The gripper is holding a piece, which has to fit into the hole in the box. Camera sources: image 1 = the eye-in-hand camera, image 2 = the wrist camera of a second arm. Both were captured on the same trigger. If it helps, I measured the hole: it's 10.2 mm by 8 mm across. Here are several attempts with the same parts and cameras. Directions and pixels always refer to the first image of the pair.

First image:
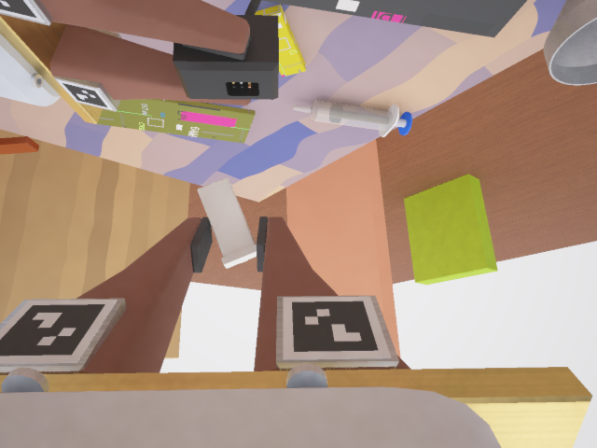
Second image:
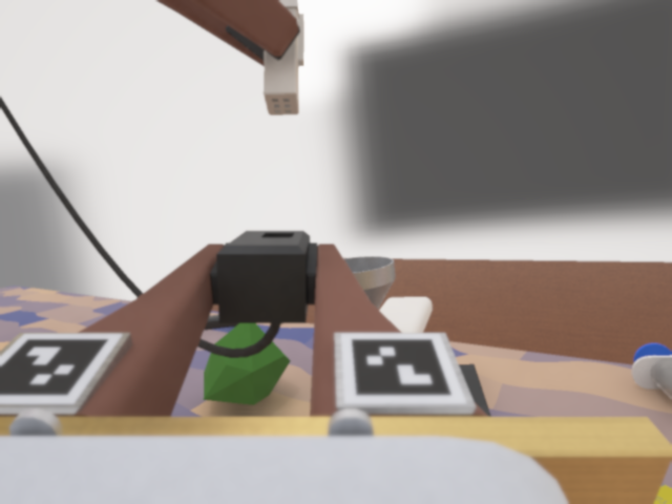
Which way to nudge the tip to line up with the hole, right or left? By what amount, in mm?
Right, 8 mm

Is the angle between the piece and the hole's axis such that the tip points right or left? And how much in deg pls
Left, 22°

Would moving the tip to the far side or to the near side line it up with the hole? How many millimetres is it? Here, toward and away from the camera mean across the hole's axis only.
Near side, 3 mm

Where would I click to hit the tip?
[214, 186]

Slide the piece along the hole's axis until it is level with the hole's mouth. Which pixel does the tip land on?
[217, 92]

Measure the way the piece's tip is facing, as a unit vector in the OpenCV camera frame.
[-0.39, -0.90, 0.21]

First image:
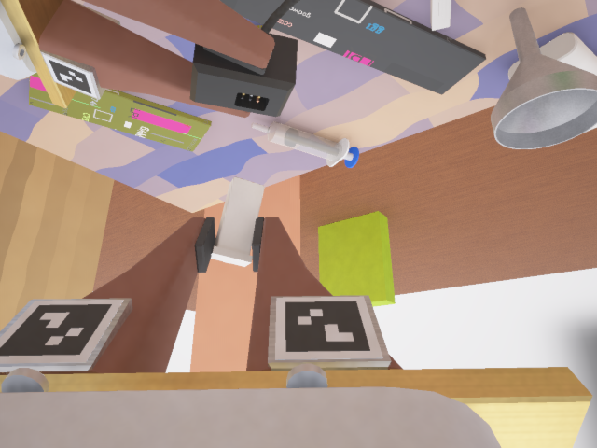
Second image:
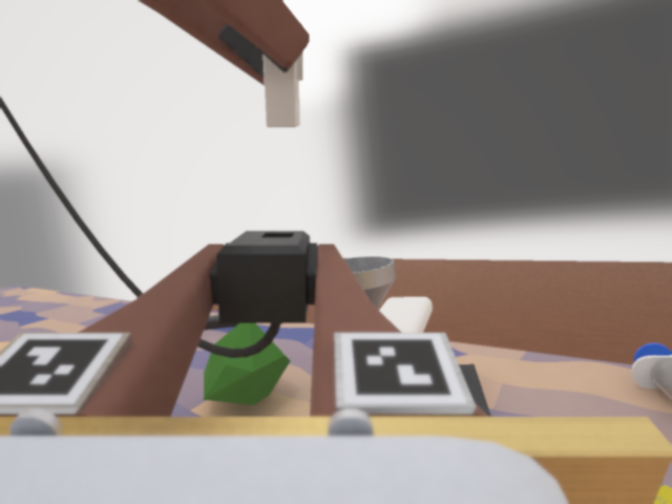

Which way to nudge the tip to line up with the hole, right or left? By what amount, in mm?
Left, 1 mm

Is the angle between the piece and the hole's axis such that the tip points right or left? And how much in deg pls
Right, 8°

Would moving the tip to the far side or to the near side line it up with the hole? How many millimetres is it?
Near side, 2 mm

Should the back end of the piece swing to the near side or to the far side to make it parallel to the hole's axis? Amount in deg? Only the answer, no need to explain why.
Far side, 1°

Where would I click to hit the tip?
[247, 184]

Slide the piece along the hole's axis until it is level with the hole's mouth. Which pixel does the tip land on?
[253, 105]

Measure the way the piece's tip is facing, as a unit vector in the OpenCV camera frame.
[0.18, -0.93, 0.32]

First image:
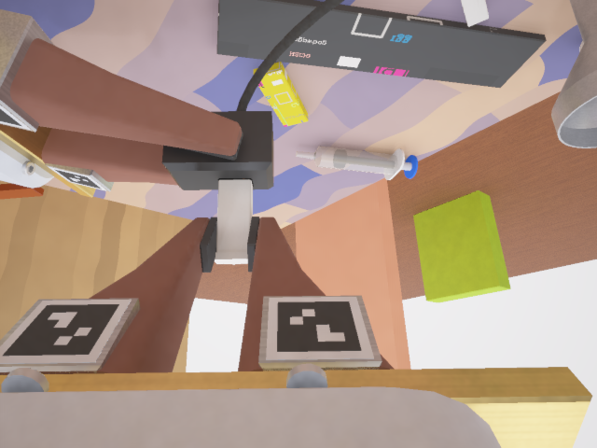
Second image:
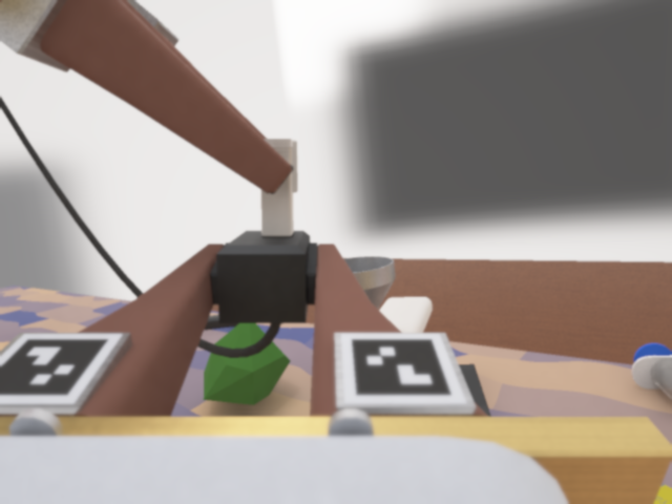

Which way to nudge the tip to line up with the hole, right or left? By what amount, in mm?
0 mm

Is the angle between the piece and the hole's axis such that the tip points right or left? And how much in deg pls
0°

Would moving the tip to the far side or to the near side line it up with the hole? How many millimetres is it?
0 mm

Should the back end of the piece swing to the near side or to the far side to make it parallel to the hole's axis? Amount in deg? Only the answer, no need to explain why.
0°

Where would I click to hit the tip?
[236, 183]

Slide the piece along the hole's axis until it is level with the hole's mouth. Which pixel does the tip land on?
[236, 183]

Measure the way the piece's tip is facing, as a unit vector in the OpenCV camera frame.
[-0.01, -0.96, 0.26]
